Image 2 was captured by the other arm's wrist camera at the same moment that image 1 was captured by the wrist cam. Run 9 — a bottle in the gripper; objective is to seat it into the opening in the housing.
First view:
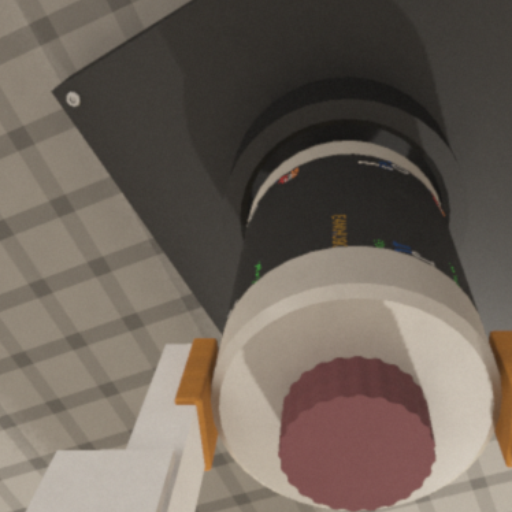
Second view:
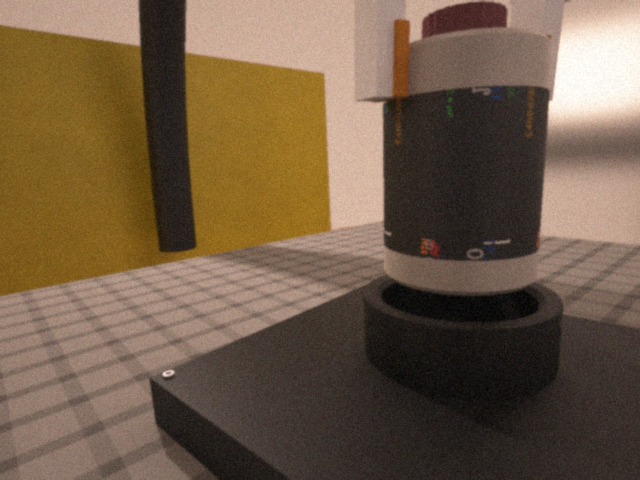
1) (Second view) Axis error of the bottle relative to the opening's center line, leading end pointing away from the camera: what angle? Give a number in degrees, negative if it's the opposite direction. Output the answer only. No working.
0.0
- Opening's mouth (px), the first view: [344, 223]
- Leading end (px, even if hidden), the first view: [344, 233]
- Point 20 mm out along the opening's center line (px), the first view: [345, 252]
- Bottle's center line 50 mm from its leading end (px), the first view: [349, 321]
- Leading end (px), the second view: [456, 273]
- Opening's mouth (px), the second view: [455, 291]
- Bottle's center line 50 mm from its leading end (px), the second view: [459, 149]
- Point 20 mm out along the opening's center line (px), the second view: [456, 244]
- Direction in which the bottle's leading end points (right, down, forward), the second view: [0.04, 0.98, 0.19]
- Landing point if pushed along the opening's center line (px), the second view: [455, 291]
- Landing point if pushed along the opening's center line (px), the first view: [344, 223]
